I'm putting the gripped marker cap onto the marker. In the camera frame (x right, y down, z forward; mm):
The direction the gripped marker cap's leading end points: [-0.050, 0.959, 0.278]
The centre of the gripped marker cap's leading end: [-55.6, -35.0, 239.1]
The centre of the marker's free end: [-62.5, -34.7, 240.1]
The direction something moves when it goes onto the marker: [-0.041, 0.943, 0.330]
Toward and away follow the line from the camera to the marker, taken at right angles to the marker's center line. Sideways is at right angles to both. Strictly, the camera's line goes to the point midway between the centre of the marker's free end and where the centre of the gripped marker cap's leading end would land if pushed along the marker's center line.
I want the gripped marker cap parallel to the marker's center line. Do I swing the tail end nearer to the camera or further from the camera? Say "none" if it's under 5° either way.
none
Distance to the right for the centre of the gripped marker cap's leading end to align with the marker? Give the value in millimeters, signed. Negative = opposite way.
-6.4
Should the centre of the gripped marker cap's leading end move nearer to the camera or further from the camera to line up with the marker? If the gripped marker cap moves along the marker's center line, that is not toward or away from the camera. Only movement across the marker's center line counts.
further
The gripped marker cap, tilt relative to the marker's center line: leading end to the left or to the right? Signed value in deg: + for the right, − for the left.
-1
